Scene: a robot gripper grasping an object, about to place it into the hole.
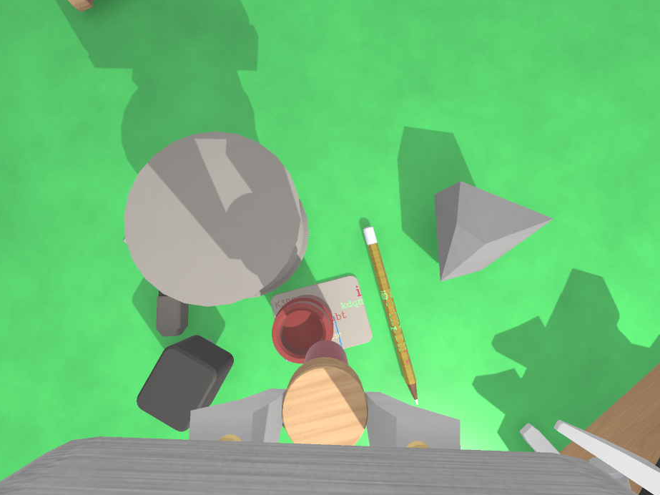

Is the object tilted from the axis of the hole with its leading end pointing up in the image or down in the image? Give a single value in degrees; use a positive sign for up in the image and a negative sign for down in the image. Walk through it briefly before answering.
Leading end at [326, 360]
50 mm back along its center line: [325, 402]
If it were straight, that would be at [325, 402]
The difference has a component of 0.0 px up in the image
At about 2.96 px/mm, that's 0.0 / 2.96 = 0.0 mm
Its rear end leans asin(0.0 / 50) = 0° that way
Answer: 0
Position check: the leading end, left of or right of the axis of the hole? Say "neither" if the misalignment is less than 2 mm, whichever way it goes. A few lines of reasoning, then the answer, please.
Leading end at [326, 360], hole at [301, 333]
Gap along the axis ≈ 18.3 mm
Pushed straight in, it lands at [326, 351]
Its miss has a component of 25.4 px right
Scale that way ≈ 1.68 px/mm
Offset = 25.4 / 1.68 = 15.1 mm
Answer: right
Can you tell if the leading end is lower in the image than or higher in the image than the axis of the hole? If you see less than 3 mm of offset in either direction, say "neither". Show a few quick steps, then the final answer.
Leading end at [326, 360], hole at [301, 333]
Gap along the axis ≈ 18.3 mm
Pushed straight in, it lands at [326, 351]
Its miss has a component of 18.3 px down in the image
Scale that way ≈ 1.72 px/mm
Offset = 18.3 / 1.72 = 10.6 mm
Answer: lower
